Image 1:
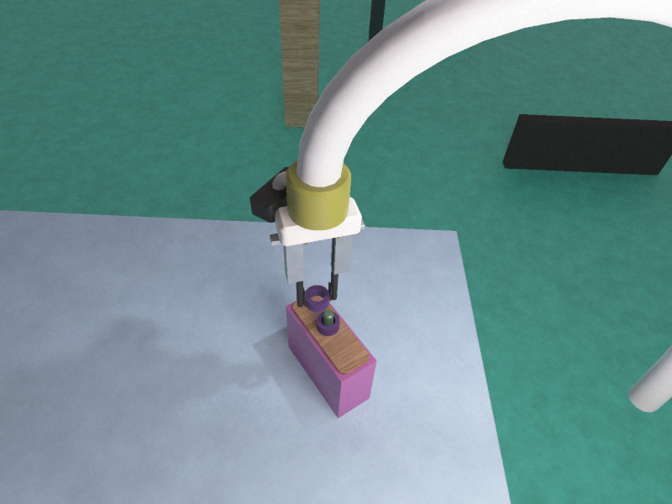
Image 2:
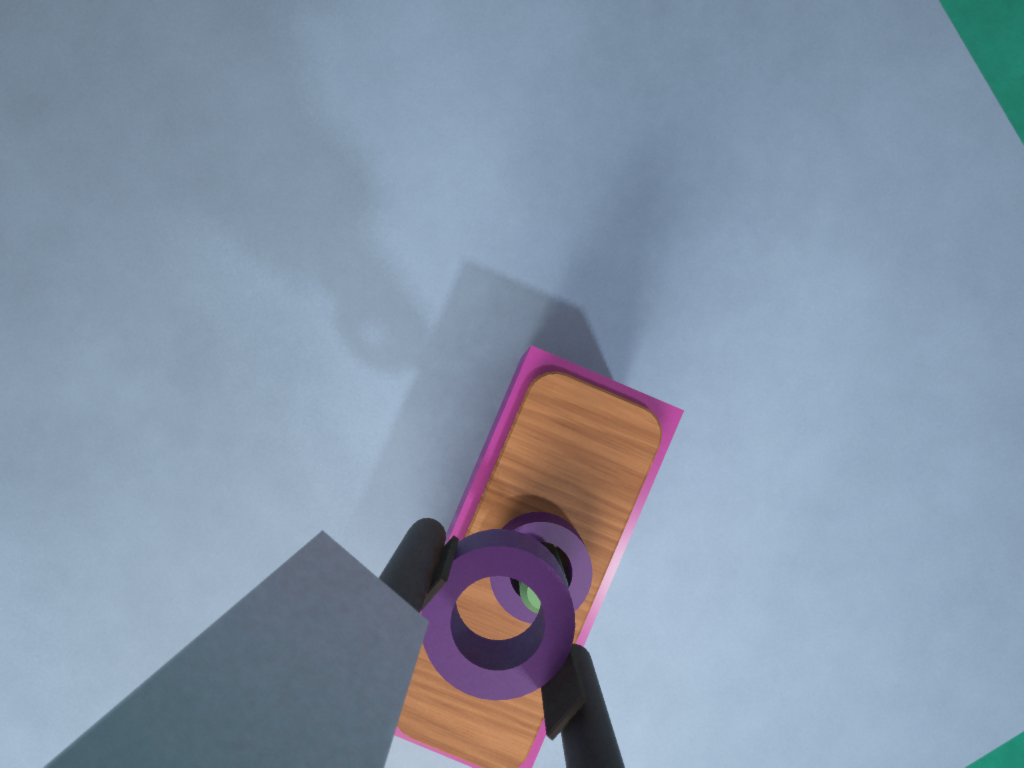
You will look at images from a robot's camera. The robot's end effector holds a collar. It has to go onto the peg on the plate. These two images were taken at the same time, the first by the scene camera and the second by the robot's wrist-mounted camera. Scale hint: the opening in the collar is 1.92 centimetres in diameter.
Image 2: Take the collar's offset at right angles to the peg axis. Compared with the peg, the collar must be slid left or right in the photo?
Right
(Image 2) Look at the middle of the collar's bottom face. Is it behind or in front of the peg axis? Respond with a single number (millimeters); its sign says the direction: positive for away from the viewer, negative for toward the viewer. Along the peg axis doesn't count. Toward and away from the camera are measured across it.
-11.0
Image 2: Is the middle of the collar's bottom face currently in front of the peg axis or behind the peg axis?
In front
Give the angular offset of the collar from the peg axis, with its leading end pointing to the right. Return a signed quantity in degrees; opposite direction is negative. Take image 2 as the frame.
0
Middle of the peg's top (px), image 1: x=328, y=313
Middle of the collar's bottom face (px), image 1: x=317, y=301
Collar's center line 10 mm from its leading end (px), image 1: x=317, y=297
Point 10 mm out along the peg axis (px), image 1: x=328, y=308
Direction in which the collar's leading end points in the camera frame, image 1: [-0.03, 0.68, 0.74]
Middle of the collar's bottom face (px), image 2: x=498, y=597
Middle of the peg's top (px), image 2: x=544, y=592
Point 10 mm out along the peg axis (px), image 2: x=547, y=606
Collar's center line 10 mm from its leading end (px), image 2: x=498, y=614
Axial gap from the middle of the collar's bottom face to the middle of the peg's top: 30.9 mm
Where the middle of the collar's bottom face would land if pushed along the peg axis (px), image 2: x=499, y=557
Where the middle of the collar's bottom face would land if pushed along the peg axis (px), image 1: x=316, y=316
